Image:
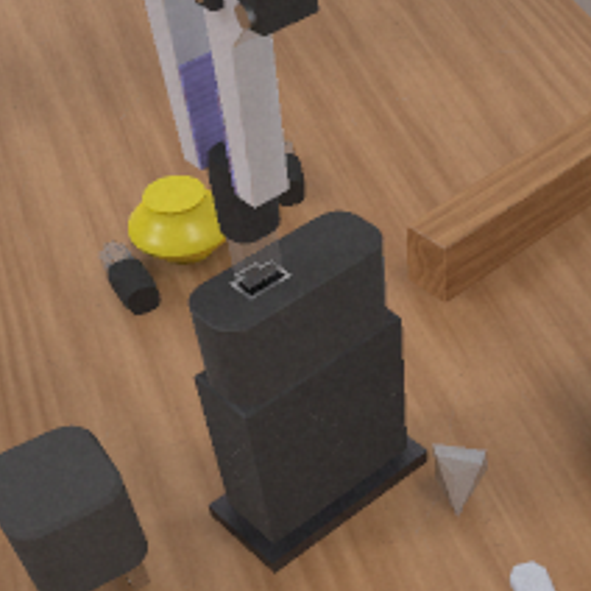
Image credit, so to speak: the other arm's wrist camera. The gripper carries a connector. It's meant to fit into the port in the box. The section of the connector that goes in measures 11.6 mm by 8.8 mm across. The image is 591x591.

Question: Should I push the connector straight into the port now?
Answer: Yes. It's lined up and straight, so push it straight in.
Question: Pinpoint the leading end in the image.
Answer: [259, 274]
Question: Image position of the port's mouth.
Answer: [260, 279]
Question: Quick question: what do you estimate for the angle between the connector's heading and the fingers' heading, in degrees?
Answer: 0°
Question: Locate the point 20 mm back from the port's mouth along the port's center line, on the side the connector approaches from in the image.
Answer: [249, 215]
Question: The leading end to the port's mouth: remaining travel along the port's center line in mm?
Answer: 2.1 mm
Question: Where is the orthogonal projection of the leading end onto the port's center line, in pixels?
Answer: [259, 273]
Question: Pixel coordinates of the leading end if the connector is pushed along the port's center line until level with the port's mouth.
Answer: [260, 280]
